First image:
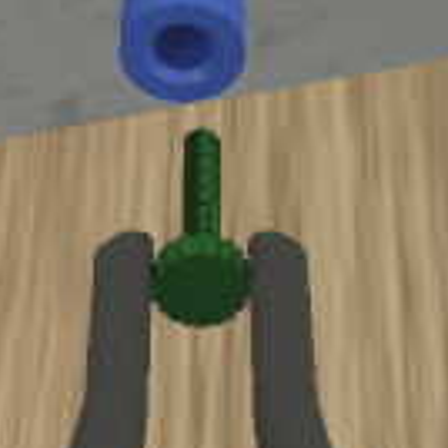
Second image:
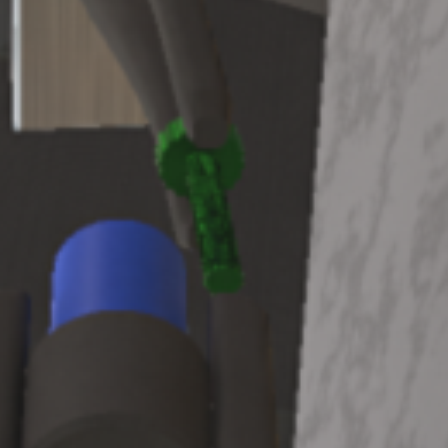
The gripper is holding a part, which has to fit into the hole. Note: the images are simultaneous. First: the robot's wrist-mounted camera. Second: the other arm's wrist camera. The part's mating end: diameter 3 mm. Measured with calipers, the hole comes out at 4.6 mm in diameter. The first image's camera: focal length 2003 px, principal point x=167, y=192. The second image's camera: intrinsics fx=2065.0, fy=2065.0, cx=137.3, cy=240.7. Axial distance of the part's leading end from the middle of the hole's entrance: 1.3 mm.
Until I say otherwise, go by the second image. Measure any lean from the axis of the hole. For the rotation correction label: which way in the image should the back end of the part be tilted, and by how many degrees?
Right, 5°

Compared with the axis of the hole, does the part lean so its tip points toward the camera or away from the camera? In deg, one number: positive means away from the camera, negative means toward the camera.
+1

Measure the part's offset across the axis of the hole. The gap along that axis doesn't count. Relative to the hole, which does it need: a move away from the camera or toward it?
toward

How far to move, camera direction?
1.9 mm toward the camera.

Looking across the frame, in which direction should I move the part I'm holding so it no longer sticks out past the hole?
To the left.
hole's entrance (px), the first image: x=182, y=54
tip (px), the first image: x=202, y=141
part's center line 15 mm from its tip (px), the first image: x=200, y=261
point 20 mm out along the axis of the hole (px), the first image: x=180, y=232
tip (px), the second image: x=224, y=282
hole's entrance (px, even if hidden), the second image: x=119, y=273
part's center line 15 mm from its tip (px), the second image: x=203, y=171
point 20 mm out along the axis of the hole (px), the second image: x=122, y=129
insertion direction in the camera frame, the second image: [0.00, 0.58, -0.81]
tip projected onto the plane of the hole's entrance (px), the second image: x=224, y=292
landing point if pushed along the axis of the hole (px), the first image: x=202, y=131

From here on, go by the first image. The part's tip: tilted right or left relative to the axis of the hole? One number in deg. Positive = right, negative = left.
0

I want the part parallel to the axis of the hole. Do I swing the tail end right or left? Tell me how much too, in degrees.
0°
